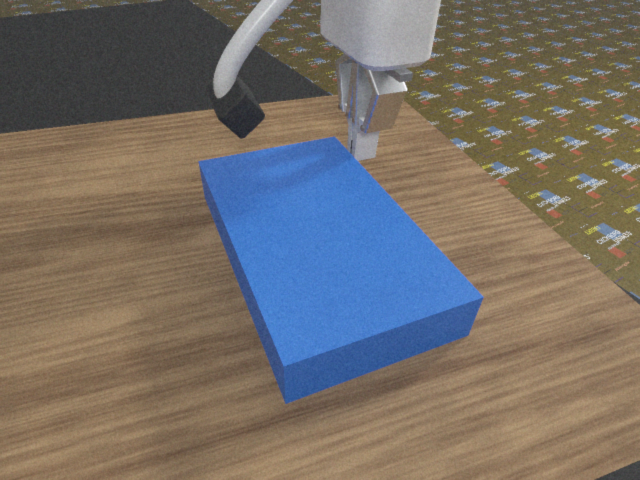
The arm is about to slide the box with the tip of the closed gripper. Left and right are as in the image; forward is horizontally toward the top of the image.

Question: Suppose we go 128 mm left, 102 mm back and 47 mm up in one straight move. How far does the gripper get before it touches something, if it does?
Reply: About 16 mm
